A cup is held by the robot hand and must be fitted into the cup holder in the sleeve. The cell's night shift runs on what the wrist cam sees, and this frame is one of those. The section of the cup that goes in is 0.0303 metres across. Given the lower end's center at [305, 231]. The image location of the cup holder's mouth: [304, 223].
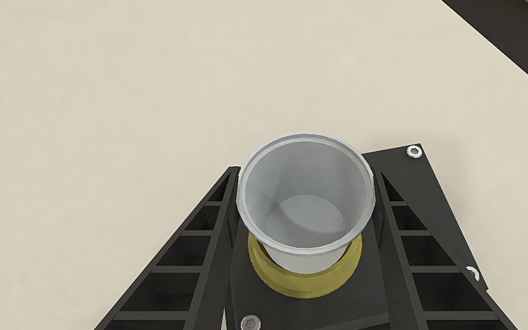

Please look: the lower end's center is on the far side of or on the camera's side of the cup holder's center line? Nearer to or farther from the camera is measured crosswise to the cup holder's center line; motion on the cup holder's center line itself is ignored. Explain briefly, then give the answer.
Lower end at [305, 231], cup holder at [304, 223]
Gap along the axis ≈ 0.2 mm
Pushed straight in, it lands at [305, 231]
Its miss has a component of 8.0 px towards the camera
Scale that way ≈ 2.61 px/mm
Offset = 8.0 / 2.61 = 3.1 mm
Answer: Camera's side
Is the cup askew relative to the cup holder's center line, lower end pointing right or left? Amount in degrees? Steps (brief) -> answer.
Lower end at [305, 231]
30 mm back along its center line: [305, 188]
If it were straight, that would be at [305, 188]
The difference has a component of 0.0 px right
At about 3.4 px/mm, that's 0.0 / 3.4 = 0.0 mm
Its rear end leans asin(0.0 / 30) = 0° that way
Answer: 0°
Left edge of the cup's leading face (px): [262, 231]
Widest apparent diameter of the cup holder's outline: 100 px
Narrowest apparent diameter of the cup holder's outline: 92 px
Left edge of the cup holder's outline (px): [254, 223]
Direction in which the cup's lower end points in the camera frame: [0.00, 0.58, 0.81]
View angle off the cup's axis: 24°
